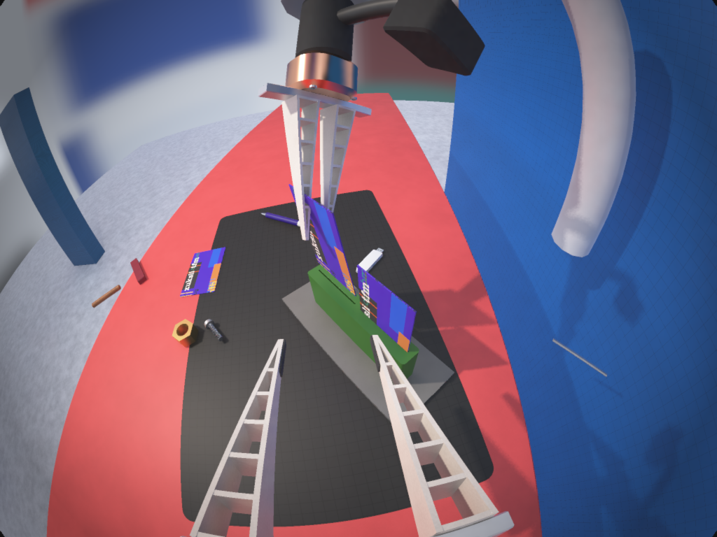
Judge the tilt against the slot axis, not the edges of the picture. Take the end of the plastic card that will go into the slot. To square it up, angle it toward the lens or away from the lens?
Toward the lens
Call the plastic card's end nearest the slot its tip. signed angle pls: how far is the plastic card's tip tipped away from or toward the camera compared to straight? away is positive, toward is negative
+4°
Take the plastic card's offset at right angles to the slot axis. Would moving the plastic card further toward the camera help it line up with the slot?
No
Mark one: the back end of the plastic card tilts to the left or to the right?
left
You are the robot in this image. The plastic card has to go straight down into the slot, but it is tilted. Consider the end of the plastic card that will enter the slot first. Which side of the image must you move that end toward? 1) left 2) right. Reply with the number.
1
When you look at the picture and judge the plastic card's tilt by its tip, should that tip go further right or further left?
The tip should go further left.
